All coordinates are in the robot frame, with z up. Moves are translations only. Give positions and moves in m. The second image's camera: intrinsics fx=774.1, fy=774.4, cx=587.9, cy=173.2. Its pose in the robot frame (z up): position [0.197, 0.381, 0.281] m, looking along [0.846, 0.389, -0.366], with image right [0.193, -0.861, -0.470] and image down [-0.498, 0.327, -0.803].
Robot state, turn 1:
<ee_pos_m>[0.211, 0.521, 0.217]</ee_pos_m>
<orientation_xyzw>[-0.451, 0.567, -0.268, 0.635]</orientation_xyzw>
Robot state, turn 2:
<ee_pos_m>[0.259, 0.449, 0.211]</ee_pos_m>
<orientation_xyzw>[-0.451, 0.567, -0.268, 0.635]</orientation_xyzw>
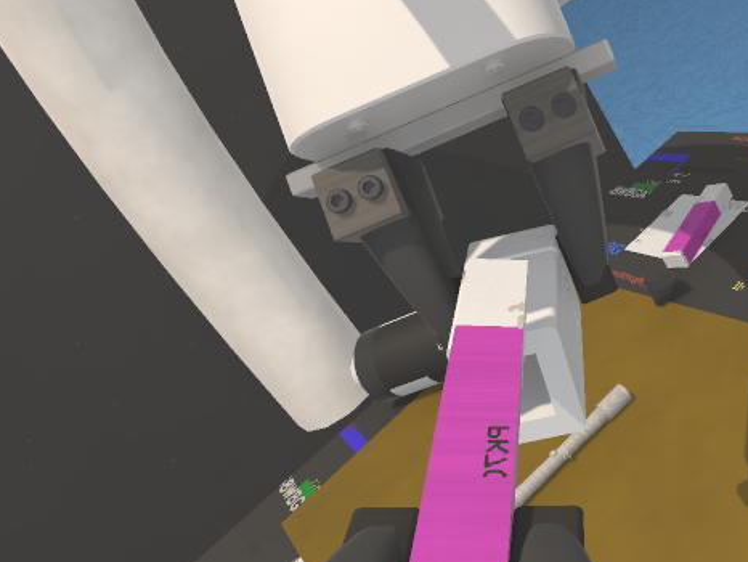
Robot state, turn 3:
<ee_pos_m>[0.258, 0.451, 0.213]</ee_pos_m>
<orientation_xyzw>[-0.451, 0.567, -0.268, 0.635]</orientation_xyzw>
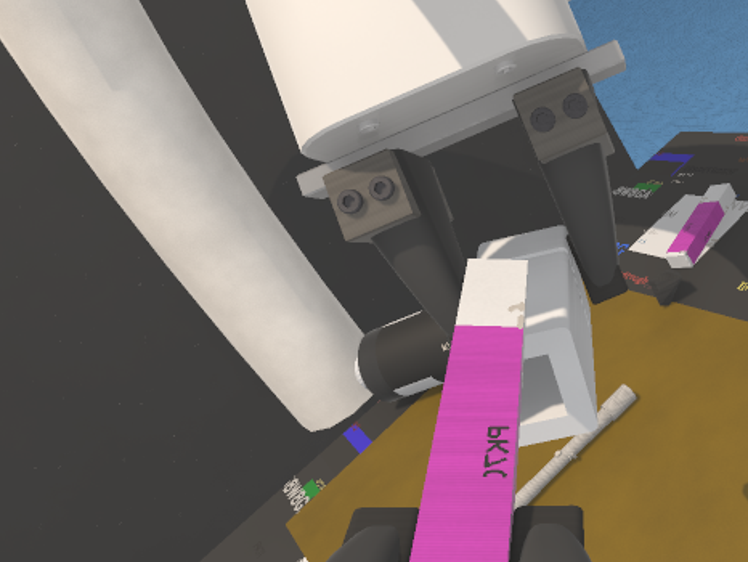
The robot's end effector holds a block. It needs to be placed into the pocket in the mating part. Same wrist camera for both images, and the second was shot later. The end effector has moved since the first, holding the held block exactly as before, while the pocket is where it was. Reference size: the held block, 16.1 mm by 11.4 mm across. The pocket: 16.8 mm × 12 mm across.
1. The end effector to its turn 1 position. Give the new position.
[0.211, 0.521, 0.217]
